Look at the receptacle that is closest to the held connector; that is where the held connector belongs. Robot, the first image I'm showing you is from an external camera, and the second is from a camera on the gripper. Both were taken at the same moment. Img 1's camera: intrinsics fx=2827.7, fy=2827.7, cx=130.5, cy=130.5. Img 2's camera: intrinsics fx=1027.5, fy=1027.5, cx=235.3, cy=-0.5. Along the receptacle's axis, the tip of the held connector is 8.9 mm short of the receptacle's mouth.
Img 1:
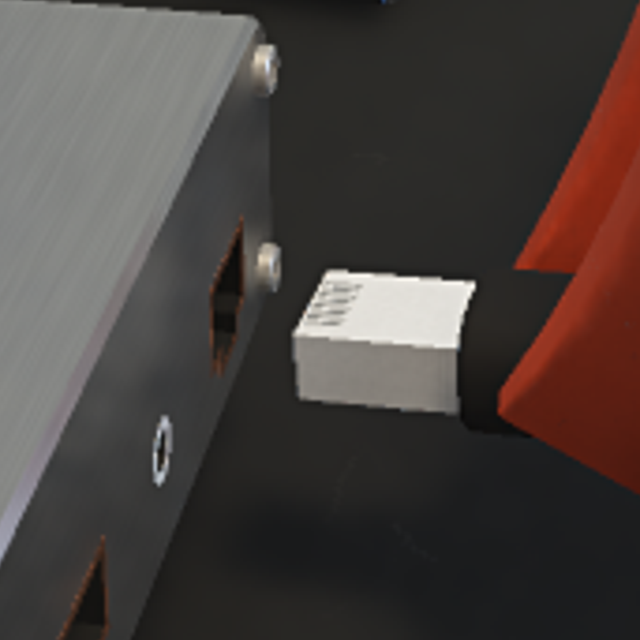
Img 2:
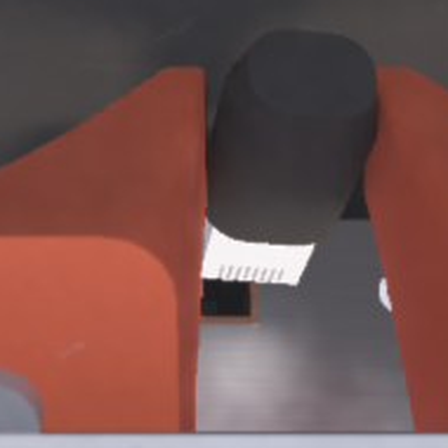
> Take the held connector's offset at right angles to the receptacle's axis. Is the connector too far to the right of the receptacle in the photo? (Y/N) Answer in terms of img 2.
Y
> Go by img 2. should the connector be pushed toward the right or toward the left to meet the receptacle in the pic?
toward the left
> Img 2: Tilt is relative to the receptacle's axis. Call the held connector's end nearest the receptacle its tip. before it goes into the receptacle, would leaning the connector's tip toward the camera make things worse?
no
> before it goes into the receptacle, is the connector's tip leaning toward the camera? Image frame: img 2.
no
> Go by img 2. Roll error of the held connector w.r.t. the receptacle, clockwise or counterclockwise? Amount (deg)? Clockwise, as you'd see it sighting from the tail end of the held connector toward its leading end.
1.1° clockwise
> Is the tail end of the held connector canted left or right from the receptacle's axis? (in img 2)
right
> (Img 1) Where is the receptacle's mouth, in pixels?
[227, 295]
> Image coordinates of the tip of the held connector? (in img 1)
[311, 333]
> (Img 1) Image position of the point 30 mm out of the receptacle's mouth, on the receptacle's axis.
[552, 328]
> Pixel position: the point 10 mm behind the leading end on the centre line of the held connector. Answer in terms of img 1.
[419, 343]
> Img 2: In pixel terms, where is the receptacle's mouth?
[201, 289]
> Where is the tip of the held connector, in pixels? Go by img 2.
[247, 255]
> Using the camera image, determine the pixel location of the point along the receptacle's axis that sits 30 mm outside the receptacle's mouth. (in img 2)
[215, 153]
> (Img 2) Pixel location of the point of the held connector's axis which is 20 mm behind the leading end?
[277, 172]
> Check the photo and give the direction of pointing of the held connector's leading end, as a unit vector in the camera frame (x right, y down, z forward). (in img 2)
[-0.15, 0.63, 0.76]
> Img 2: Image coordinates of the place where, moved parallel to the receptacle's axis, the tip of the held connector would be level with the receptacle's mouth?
[242, 290]
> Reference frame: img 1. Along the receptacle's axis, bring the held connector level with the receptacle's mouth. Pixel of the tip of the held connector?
[215, 323]
